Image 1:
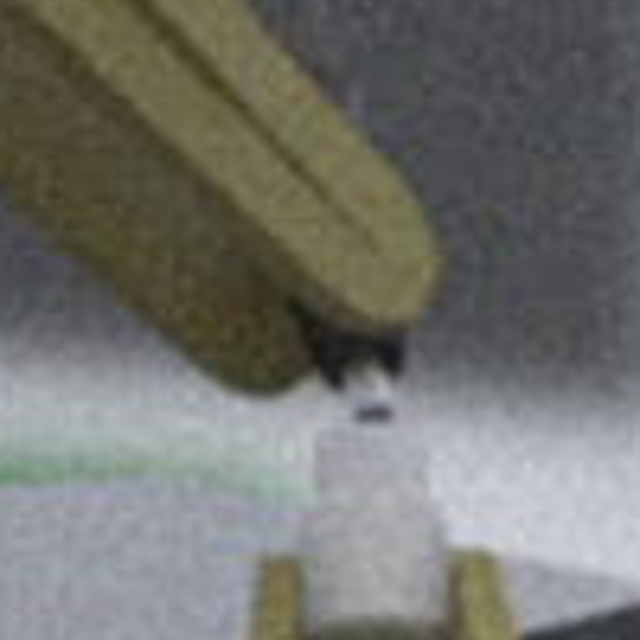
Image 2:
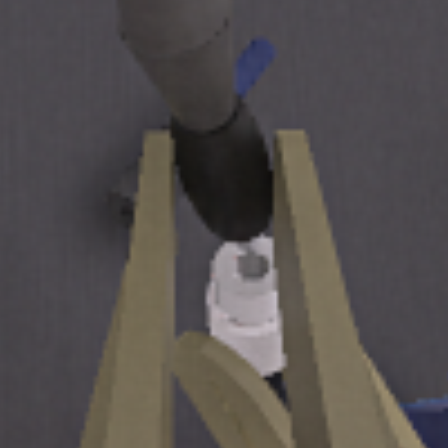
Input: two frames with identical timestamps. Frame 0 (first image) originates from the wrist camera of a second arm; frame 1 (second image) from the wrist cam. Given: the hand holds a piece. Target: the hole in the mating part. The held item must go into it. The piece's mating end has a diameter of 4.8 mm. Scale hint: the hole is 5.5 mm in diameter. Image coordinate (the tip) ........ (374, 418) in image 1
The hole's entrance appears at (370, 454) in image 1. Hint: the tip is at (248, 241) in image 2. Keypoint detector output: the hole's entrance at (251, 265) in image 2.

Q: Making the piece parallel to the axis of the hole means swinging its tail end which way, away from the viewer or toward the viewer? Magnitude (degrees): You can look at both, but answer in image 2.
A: 4° away
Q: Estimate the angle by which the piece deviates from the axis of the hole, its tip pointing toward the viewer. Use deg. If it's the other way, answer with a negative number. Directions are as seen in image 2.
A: -4
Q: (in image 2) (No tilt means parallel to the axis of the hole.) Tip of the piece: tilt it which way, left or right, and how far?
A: 8° to the left
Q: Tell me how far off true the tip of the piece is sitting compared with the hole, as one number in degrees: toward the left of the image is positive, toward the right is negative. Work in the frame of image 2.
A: -8°
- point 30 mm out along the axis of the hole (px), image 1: (362, 240)
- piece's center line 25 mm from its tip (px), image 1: (336, 254)
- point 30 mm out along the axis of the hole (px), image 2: (245, 141)
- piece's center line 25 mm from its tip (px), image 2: (217, 146)
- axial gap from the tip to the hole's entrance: 5.3 mm
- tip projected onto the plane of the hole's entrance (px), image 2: (249, 260)
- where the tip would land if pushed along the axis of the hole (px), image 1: (375, 458)
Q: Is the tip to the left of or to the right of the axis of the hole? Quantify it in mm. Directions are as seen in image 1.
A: 0.6 mm right
